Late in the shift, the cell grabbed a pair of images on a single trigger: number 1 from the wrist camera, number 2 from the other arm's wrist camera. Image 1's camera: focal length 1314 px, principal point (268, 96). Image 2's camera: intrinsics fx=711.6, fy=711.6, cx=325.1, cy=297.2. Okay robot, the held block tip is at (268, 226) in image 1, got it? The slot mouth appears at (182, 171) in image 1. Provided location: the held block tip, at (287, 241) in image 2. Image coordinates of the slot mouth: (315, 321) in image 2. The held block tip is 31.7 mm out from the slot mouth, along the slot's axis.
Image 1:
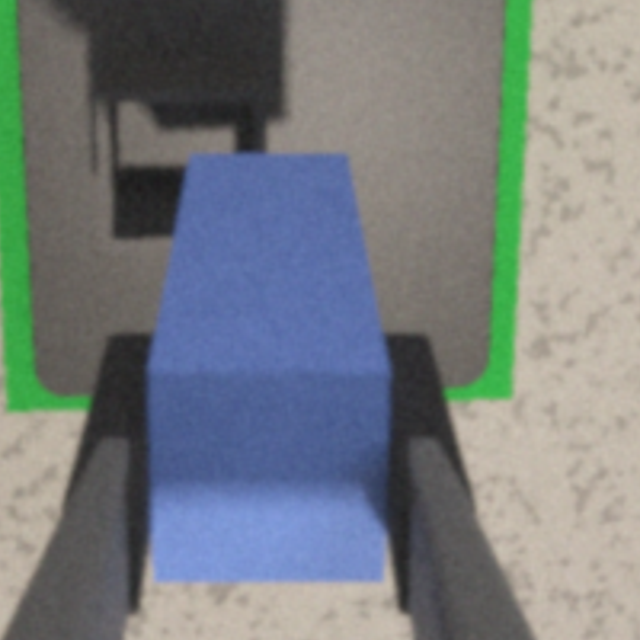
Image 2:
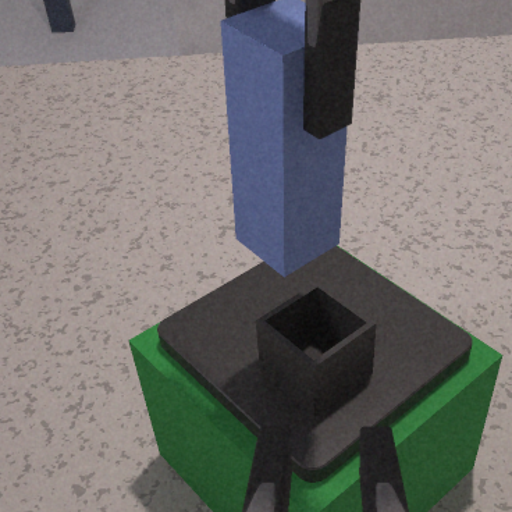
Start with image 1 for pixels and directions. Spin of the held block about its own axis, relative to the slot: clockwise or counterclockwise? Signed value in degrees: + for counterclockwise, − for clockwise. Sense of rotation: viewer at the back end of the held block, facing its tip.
0
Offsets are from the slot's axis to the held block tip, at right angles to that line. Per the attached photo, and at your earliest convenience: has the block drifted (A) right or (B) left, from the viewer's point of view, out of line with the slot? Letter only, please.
A
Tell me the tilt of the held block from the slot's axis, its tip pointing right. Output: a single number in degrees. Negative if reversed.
3
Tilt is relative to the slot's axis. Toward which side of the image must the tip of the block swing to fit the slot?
Left
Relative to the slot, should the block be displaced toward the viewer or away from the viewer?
Toward the viewer
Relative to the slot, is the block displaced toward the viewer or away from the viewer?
Away from the viewer
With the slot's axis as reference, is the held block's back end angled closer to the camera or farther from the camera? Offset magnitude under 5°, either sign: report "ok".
ok
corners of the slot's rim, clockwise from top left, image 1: (108, 103), (253, 101), (253, 237), (112, 239)
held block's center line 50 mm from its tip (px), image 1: (268, 347)
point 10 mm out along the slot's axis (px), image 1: (181, 187)
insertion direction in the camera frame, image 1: [-0.05, -0.26, 0.97]
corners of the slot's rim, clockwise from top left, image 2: (264, 320), (317, 287), (367, 322), (313, 360)
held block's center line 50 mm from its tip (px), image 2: (287, 128)
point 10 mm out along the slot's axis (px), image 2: (315, 303)
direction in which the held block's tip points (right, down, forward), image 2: [-0.04, 0.70, 0.72]
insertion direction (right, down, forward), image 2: [0.00, 0.72, 0.69]
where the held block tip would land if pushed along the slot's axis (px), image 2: (290, 301)
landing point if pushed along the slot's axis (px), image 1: (260, 172)
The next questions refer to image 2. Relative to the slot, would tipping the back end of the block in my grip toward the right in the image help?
No
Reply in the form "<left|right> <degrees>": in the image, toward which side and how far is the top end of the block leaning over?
right 2
